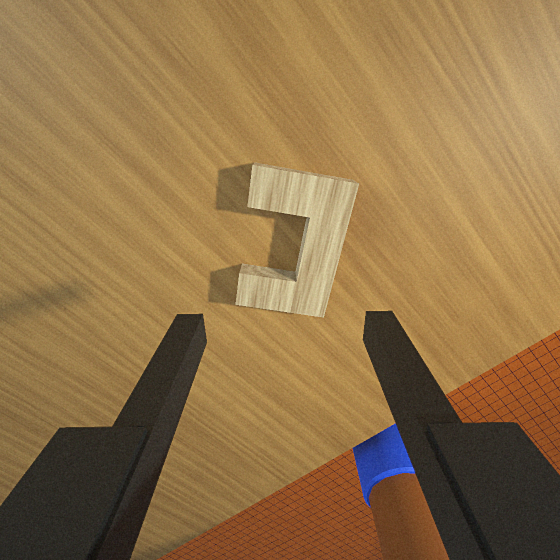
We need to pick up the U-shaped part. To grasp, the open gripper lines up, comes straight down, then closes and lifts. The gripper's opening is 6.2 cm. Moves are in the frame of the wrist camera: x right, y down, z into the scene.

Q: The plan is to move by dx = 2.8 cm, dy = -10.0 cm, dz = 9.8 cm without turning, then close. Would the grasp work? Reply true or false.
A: false

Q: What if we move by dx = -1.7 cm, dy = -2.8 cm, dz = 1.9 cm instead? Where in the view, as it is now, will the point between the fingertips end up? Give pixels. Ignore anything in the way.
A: [245, 258]

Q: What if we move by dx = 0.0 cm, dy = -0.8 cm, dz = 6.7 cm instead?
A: [282, 296]

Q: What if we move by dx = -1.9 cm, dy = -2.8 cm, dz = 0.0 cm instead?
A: [235, 253]

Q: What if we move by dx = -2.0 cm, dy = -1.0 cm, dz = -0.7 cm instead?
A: [230, 301]
